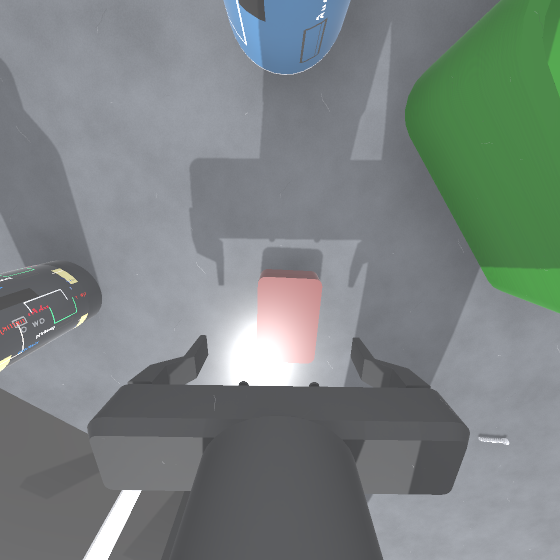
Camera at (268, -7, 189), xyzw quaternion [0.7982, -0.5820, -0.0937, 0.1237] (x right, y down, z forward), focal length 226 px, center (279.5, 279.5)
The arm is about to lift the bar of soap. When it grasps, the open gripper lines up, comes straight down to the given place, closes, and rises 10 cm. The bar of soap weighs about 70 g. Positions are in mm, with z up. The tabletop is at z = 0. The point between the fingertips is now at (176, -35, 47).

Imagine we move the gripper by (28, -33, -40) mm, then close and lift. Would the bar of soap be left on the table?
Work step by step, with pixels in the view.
Open fingertips: (265, 302) and (385, 303)
Their height above the table: 7 mm
Way in: a finger hits the bar of soap at (263, 300).
Answer: Yes

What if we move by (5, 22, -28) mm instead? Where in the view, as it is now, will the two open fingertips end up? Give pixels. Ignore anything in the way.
(193, 313) and (319, 315)

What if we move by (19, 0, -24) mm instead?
(221, 308) and (352, 310)

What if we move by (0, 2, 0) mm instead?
(204, 344) and (348, 346)
